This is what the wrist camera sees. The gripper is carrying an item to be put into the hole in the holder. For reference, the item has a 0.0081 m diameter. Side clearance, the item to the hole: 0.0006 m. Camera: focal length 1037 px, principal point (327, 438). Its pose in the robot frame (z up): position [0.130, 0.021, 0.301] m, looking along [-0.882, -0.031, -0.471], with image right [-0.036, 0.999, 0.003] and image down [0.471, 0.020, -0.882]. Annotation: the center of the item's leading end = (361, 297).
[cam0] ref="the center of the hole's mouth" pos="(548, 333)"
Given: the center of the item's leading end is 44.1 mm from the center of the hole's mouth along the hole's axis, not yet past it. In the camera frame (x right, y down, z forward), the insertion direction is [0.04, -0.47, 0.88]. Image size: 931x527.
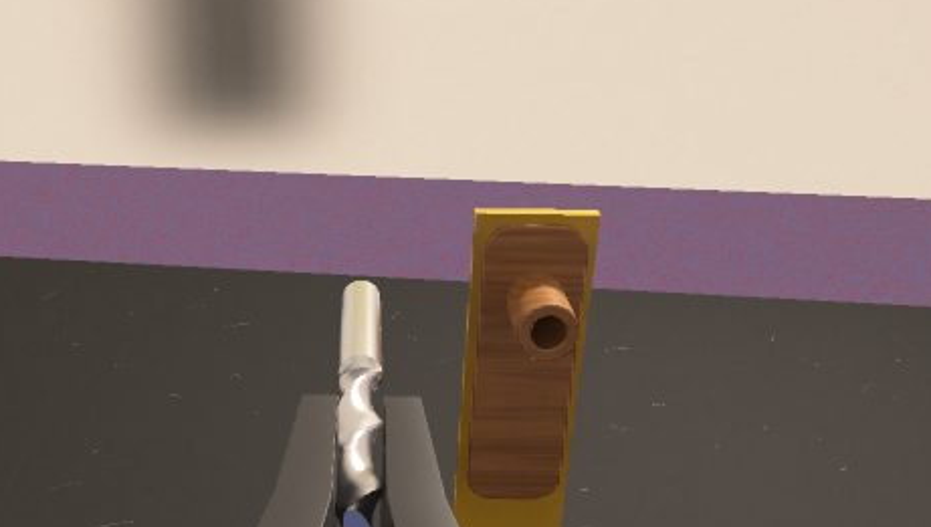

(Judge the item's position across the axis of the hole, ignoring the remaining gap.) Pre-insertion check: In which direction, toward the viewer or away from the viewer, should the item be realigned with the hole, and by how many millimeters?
Away from the viewer, 38 mm

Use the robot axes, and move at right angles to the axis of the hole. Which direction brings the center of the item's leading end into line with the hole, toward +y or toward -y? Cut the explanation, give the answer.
+y

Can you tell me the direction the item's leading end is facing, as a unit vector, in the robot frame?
[-1.00, 0.00, -0.01]

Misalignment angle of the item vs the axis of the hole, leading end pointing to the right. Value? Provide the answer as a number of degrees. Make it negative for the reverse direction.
0
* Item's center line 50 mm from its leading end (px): (360, 395)
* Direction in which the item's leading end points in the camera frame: [0.03, -0.46, 0.89]
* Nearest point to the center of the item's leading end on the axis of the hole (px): (578, 408)
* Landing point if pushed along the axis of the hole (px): (362, 236)
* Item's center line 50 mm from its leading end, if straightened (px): (359, 398)
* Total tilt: 1°
